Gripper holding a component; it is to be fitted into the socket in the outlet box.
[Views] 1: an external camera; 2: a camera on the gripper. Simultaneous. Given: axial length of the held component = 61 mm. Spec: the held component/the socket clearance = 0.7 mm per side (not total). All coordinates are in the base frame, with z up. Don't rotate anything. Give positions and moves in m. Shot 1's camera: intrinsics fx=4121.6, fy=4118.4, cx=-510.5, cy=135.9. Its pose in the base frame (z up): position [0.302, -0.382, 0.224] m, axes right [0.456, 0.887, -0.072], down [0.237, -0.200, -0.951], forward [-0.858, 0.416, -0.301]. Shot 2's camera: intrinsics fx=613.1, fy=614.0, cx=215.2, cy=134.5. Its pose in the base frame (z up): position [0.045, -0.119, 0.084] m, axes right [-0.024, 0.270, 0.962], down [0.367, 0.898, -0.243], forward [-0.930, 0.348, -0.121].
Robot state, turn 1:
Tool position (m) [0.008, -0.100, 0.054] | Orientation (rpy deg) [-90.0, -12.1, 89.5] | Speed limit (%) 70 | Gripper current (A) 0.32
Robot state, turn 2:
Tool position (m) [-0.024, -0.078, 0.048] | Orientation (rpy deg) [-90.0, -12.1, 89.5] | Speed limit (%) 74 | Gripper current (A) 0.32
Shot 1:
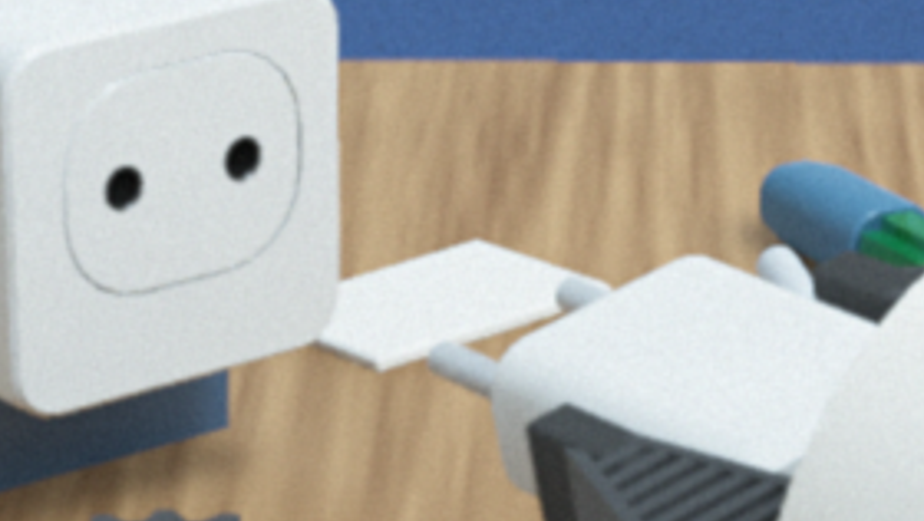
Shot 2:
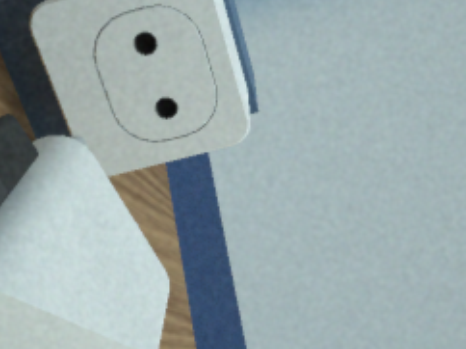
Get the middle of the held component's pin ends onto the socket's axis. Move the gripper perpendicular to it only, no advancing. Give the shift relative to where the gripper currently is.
[0.000, -0.004, 0.005]
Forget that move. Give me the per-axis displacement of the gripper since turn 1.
[-0.032, 0.022, -0.006]
